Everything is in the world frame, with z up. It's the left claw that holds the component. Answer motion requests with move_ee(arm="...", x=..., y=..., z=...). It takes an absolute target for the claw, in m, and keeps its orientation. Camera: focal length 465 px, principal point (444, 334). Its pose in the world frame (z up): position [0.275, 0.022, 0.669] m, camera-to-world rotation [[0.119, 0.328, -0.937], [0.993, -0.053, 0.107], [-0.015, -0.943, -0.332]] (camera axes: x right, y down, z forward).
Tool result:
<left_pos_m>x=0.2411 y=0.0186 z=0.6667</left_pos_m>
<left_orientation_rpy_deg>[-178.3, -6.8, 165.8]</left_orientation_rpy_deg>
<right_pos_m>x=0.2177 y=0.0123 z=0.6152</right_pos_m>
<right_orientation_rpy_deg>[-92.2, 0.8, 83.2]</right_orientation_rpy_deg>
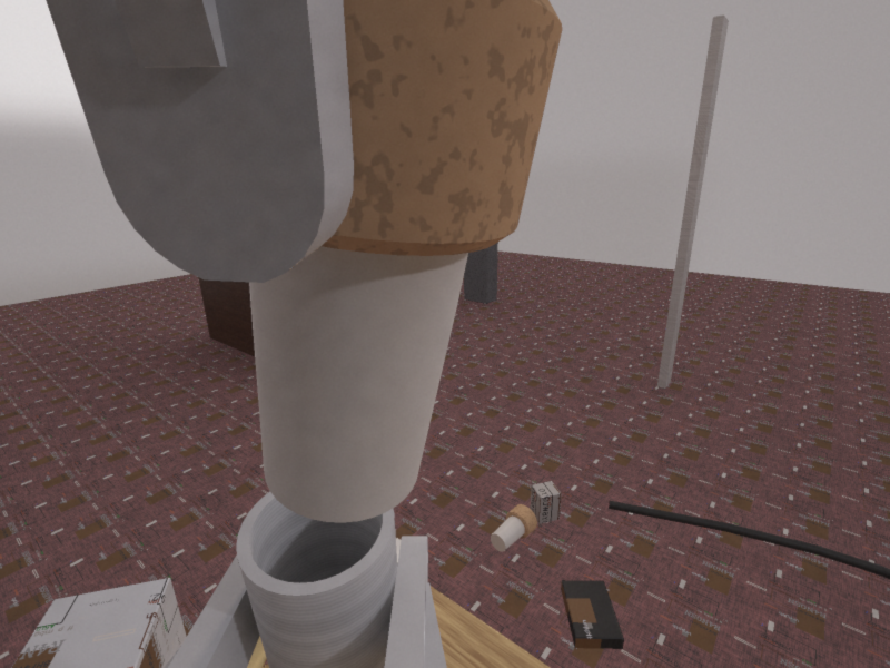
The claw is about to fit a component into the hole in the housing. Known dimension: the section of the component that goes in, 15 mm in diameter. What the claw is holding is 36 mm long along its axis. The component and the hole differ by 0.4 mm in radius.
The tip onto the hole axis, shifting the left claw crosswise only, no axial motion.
move_ee(arm="left", x=0.2323, y=0.0132, z=0.6678)

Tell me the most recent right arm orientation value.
[-92.2, 0.8, 83.2]

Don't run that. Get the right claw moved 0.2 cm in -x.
move_ee(arm="right", x=0.2157, y=0.0123, z=0.6152)
